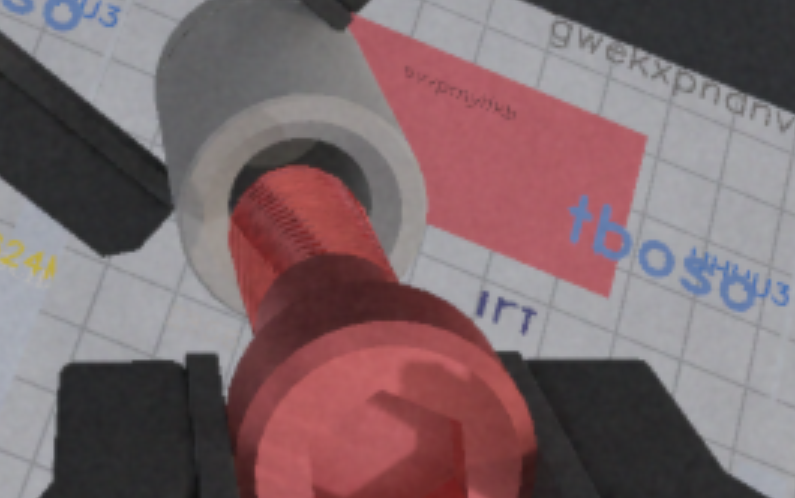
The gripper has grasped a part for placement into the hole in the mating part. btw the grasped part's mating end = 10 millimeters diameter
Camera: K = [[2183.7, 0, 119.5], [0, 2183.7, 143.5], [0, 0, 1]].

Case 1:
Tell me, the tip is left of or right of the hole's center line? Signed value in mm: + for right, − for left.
-0.8
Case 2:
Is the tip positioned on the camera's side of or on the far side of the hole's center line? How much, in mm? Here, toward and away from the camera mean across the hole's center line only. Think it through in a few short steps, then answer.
Tip at (296, 232), hole at (303, 215)
Gap along the axis ≈ 7.6 mm
Pushed straight in, it lands at (284, 195)
Its miss has a component of 25.0 px towards the camera
Scale that way ≈ 12.56 px/mm
Offset = 25.0 / 12.56 = 2.0 mm
So: camera's side, 2.0 mm
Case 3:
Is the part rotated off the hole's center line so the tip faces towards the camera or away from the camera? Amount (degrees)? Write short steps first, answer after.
If it were straight, the part would be seen about 22° from end-on
It's seen about 17° from end-on
Its back end leans 22 - 17 = 5° towards the camera, so its tip points away from the camera
So: away, 5 deg
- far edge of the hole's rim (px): (323, 279)
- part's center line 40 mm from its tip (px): (373, 433)
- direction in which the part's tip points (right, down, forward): [-0.02, -0.23, 0.97]
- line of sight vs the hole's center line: 22 deg
